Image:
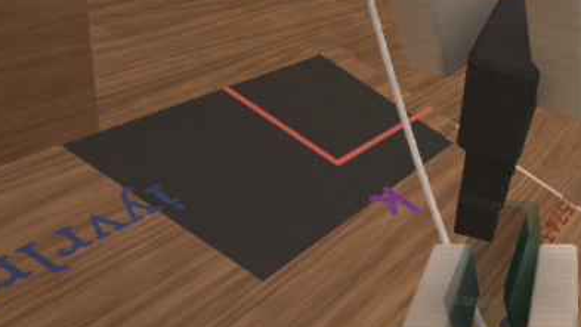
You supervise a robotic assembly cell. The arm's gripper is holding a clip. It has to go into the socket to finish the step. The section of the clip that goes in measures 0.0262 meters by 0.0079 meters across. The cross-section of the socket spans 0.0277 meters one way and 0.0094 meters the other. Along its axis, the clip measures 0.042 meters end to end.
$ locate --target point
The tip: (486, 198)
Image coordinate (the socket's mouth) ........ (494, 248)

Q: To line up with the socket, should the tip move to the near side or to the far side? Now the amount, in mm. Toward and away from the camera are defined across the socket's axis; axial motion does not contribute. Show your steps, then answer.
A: Tip at (486, 198), socket at (494, 248)
Gap along the axis ≈ 12.0 mm
Pushed straight in, it lands at (494, 236)
Its miss has a component of 10.9 px to the far side
Scale that way ≈ 3.14 px/mm
Offset = 10.9 / 3.14 = 3.5 mm
Answer: near side, 3.5 mm

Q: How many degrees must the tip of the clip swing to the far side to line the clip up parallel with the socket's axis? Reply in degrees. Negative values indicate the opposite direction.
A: -6

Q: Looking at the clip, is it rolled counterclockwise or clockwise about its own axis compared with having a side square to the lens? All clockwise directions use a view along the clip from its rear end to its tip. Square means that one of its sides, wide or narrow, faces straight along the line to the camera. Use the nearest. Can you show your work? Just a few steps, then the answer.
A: Across its tip, its midline runs from (468, 193) to (504, 203)
Square to the camera, that would run from (468, 194) to (505, 201)
So it's rolled about 6° clockwise
Answer: clockwise

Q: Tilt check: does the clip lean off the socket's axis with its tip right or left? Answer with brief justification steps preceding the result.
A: Tip at (486, 198)
30 mm back along its center line: (510, 81)
If it were straight, that would be at (460, 73)
The difference has a component of 46.3 px right
At about 5.66 px/mm, that's 46.3 / 5.66 = 8.2 mm
Its rear end leans asin(8.2 / 30) = 16° that way, so its tip points left
Answer: left

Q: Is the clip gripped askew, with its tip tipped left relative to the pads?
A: yes

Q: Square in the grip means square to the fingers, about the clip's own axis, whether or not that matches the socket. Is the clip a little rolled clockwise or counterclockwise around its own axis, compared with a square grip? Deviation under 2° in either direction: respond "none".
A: counterclockwise
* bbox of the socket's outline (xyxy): [458, 205, 525, 297]
